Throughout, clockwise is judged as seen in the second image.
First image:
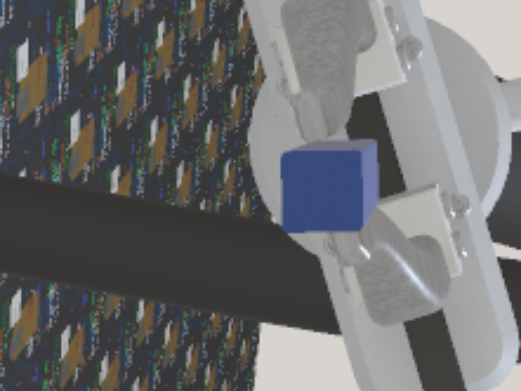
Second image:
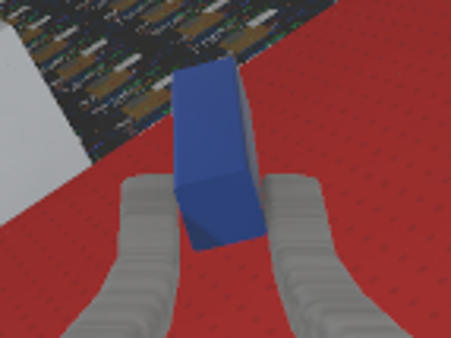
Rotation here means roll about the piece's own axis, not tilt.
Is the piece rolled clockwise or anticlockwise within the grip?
Anticlockwise
